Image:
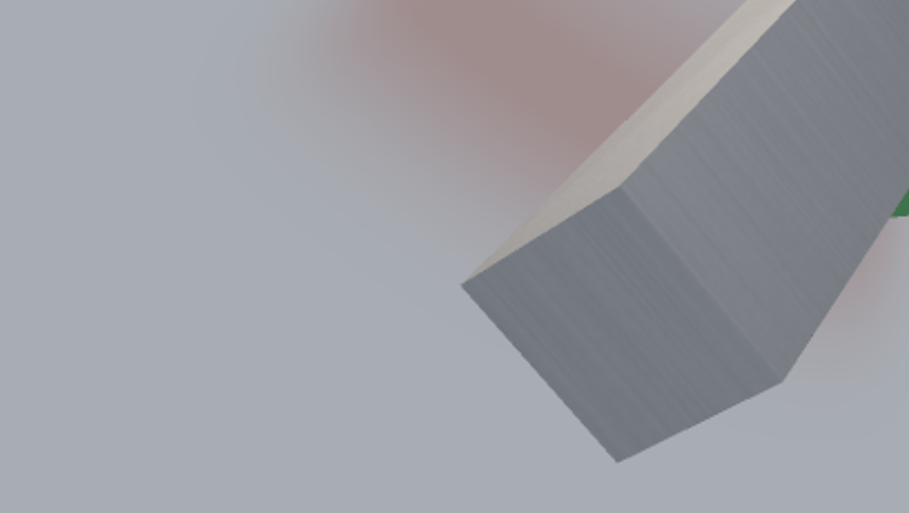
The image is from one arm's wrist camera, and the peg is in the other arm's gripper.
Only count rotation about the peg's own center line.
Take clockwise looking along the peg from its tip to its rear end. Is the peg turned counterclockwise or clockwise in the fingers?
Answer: counterclockwise
